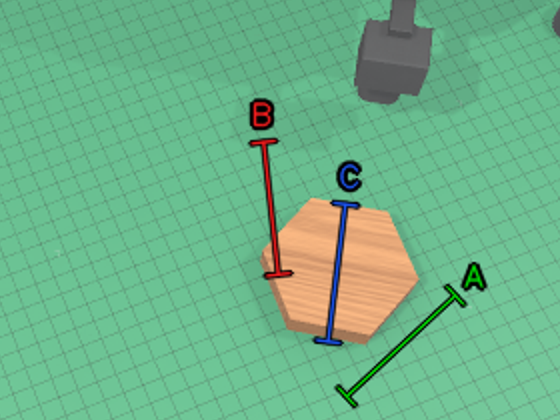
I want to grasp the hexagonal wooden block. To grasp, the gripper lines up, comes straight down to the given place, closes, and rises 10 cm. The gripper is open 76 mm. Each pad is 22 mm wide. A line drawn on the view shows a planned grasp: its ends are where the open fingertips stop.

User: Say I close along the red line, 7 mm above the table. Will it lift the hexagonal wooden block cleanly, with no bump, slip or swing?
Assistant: No
